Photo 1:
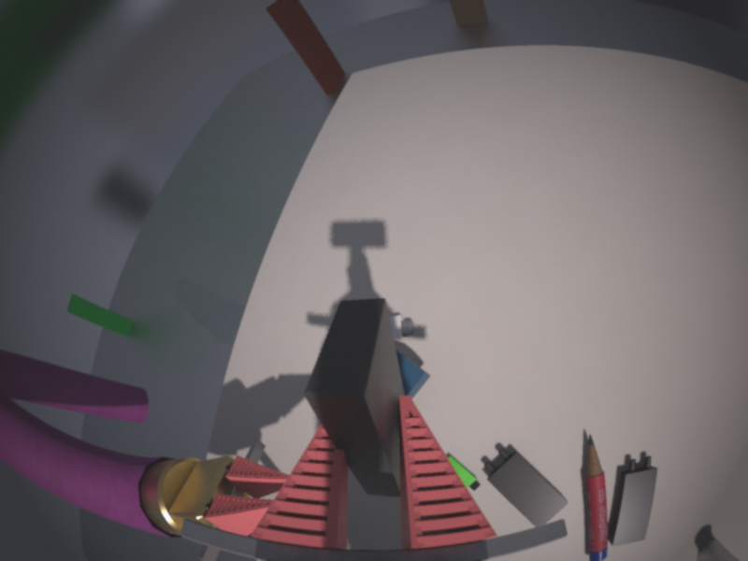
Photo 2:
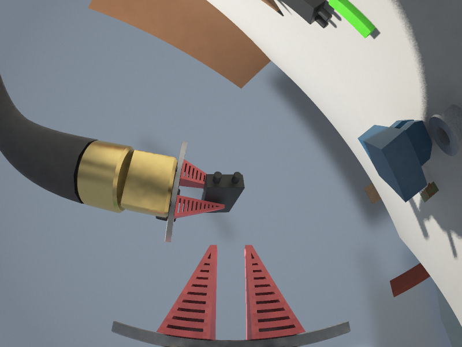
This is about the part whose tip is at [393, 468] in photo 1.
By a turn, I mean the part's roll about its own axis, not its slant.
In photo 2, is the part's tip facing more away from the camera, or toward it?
Toward
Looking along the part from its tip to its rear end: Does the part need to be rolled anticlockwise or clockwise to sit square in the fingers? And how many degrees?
Clockwise, 8.9°
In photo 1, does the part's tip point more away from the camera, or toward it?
Away
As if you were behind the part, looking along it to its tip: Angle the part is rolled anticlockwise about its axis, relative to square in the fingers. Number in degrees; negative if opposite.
-8.9
